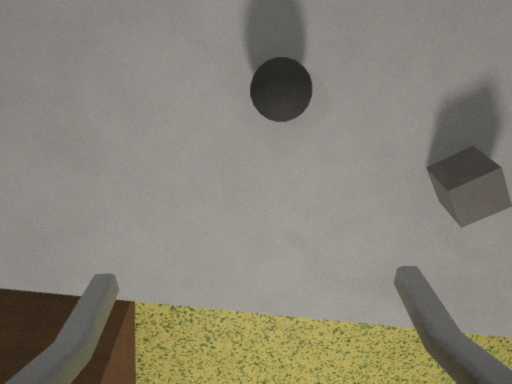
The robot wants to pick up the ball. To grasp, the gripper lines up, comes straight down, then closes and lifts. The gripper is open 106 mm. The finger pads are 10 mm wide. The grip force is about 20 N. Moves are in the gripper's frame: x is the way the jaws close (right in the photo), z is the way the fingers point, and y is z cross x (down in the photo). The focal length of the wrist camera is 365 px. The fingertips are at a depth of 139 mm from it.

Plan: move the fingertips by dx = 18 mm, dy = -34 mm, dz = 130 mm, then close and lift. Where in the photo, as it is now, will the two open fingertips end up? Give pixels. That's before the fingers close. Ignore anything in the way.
[198, 97] and [362, 93]

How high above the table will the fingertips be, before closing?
8 mm

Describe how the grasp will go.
It's held firmly, and lifts cleanly.

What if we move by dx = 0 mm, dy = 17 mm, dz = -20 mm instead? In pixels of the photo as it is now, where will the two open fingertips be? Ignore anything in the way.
[109, 358] and [406, 351]

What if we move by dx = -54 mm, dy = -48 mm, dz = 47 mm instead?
[2, 123] and [251, 118]

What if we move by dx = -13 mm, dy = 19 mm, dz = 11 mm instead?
[105, 297] and [348, 291]

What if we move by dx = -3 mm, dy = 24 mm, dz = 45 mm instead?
[149, 255] and [352, 250]

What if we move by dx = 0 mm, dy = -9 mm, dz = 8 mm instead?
[118, 251] and [392, 244]

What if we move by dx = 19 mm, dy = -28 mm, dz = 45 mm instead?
[177, 165] and [413, 159]

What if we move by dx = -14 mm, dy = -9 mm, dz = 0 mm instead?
[73, 265] and [361, 258]
